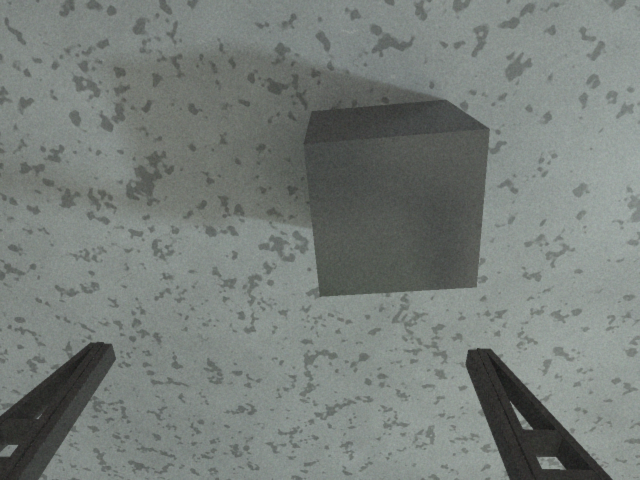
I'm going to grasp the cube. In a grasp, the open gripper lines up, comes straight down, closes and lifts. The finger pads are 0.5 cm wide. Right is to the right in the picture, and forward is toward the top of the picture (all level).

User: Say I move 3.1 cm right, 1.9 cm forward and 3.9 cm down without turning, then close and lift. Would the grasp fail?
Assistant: No.

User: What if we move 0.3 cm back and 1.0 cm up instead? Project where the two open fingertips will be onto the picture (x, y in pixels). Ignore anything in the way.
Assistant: (97, 390) and (476, 397)

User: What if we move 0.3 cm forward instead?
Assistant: (112, 340) and (467, 345)
